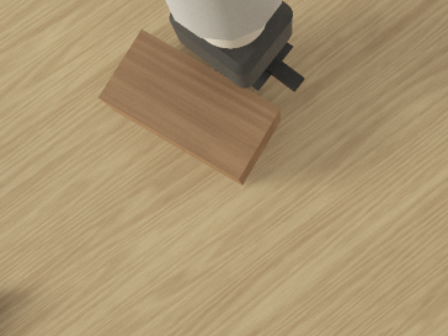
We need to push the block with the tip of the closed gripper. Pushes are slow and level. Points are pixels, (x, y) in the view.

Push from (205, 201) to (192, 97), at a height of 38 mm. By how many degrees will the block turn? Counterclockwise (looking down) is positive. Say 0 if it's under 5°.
9
